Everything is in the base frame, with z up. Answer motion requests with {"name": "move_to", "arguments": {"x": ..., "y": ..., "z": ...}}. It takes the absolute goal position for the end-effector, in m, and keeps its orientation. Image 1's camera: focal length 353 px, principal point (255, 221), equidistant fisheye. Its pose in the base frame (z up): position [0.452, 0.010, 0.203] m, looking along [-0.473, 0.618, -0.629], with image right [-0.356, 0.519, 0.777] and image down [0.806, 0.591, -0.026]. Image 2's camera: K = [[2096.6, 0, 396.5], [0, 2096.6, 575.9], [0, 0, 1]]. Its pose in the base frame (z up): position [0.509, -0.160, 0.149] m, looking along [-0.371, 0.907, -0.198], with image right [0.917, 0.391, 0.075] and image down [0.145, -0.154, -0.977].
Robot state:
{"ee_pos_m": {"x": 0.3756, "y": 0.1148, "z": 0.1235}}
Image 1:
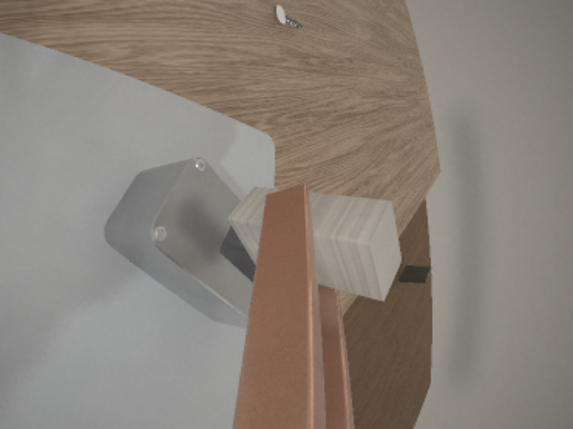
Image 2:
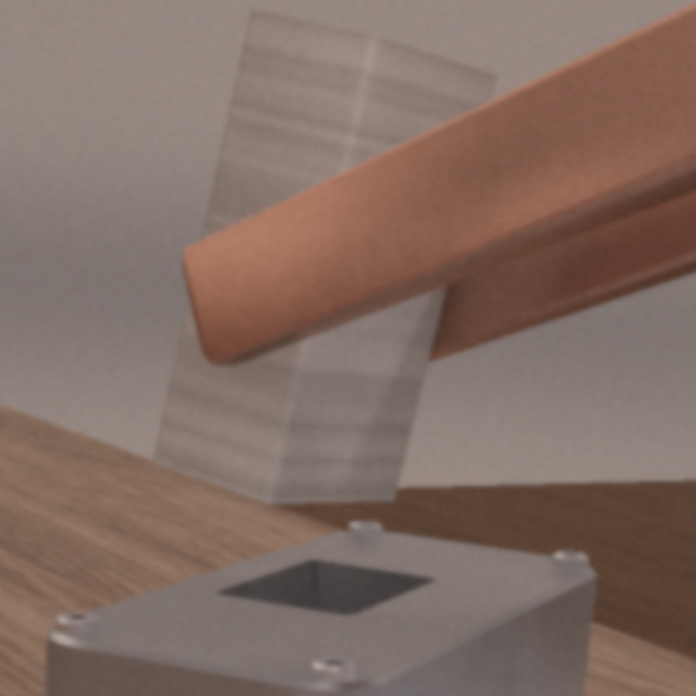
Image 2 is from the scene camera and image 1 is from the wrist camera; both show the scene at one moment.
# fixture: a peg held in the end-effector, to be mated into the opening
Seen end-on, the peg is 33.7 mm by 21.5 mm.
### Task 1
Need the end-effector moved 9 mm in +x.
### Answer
{"name": "move_to", "arguments": {"x": 0.3846, "y": 0.1148, "z": 0.1235}}
